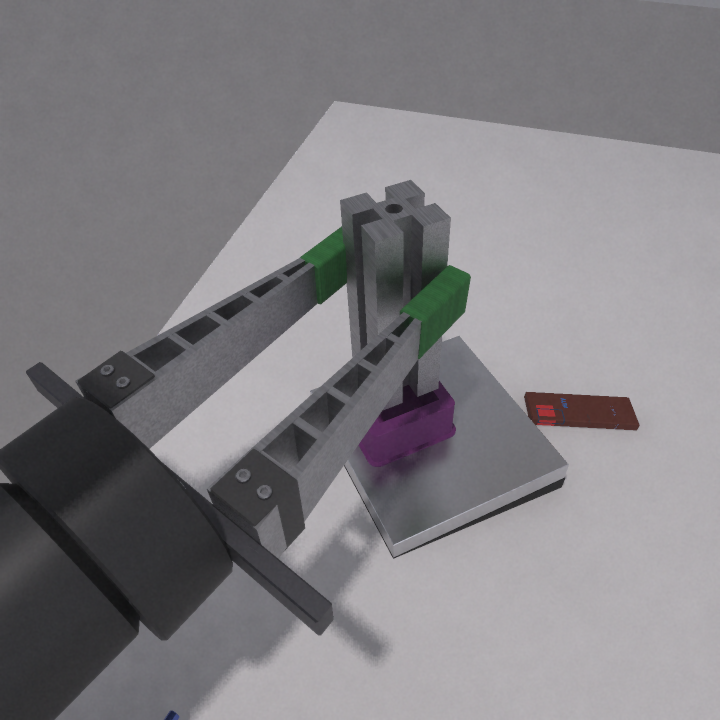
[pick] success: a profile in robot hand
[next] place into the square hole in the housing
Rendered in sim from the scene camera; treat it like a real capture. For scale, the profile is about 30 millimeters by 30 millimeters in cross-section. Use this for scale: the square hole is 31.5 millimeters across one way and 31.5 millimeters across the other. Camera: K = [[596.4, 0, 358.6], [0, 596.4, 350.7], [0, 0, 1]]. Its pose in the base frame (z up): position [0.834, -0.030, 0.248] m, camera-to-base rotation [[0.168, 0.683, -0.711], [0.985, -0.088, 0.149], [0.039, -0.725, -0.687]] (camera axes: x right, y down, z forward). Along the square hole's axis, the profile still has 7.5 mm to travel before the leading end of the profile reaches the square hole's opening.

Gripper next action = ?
It's lined up and straight, so guide it straight in.

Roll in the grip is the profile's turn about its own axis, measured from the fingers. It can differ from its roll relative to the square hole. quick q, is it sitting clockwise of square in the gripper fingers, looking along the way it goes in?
yes

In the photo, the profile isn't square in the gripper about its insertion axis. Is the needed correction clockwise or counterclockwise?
Counterclockwise

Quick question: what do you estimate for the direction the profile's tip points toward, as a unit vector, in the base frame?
[-0.02, 0.09, -1.00]

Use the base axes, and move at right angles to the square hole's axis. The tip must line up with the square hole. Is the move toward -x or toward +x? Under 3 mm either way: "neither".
neither

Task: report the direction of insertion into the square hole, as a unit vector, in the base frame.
[-0.02, 0.08, -1.00]

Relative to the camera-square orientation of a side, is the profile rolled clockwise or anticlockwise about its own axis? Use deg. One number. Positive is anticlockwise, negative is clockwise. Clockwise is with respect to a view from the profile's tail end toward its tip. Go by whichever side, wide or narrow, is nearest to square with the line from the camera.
27

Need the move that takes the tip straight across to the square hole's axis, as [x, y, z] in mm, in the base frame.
[0.0, -0.1, 0.0]
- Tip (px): [394, 378]
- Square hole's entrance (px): [394, 388]
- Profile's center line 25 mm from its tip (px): [394, 340]
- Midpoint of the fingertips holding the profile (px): [406, 264]
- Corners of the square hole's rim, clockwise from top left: [351, 377], [408, 356], [439, 399], [379, 423]
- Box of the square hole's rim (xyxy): [351, 356, 439, 423]
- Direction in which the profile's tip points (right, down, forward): [0.05, 0.70, 0.72]
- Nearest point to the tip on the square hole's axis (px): [394, 378]
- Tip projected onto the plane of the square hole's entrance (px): [394, 388]
